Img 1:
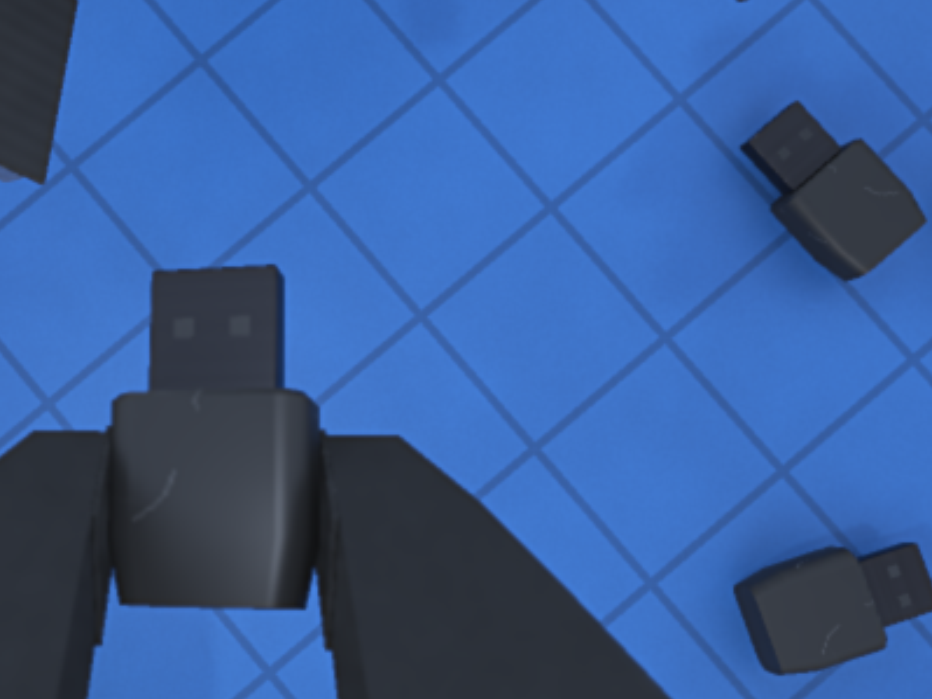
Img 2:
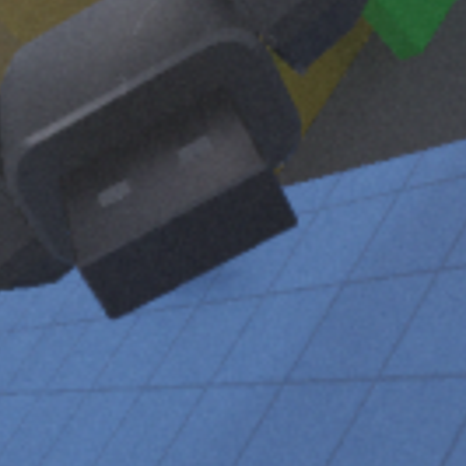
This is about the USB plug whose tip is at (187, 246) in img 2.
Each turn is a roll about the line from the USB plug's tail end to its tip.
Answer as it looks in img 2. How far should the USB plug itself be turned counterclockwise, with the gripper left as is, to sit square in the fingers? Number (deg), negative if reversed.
+13.6
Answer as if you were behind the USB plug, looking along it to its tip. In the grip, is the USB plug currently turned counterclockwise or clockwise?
counterclockwise
